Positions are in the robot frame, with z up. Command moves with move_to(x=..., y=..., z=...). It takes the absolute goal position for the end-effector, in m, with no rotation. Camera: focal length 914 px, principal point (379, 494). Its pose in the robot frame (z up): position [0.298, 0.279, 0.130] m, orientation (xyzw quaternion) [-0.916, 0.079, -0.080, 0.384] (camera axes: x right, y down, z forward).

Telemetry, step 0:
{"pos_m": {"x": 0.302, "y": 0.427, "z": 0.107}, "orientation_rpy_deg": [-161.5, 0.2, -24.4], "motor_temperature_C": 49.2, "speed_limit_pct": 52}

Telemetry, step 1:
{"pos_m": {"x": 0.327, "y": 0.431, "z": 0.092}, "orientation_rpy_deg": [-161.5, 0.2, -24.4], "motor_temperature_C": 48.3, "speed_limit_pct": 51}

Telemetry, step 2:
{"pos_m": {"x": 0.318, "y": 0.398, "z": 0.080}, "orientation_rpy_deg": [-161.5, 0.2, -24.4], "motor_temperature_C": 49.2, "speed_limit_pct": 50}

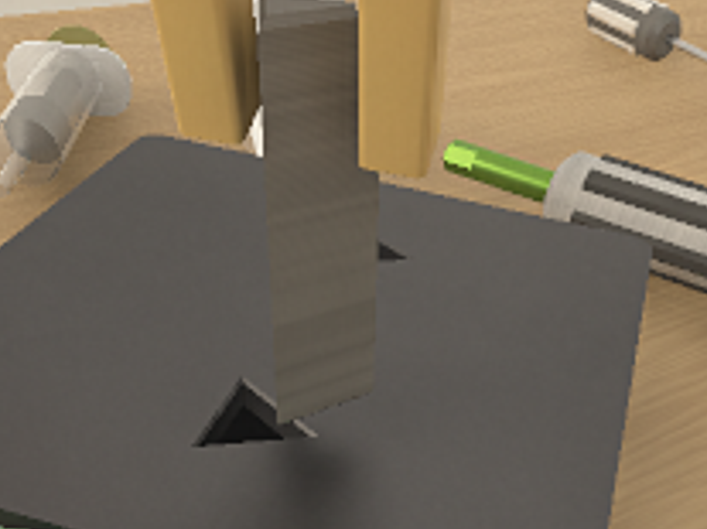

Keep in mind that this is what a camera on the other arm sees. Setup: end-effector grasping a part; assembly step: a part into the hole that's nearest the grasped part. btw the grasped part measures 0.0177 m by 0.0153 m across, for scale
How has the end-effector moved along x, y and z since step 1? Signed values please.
{"x": -0.009, "y": -0.033, "z": -0.012}
